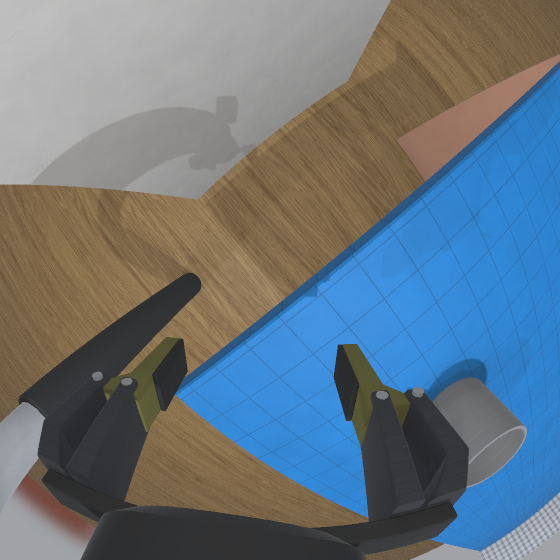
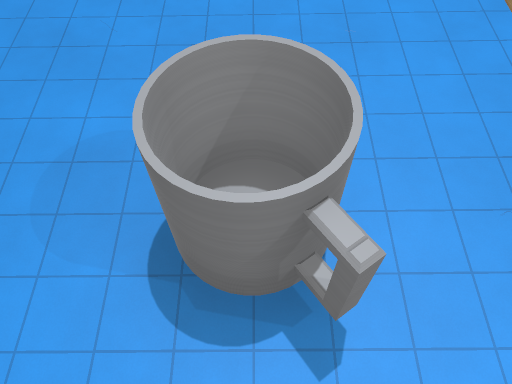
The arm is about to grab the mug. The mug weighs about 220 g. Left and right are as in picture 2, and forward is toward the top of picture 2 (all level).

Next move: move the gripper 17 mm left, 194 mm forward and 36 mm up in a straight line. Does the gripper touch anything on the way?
No
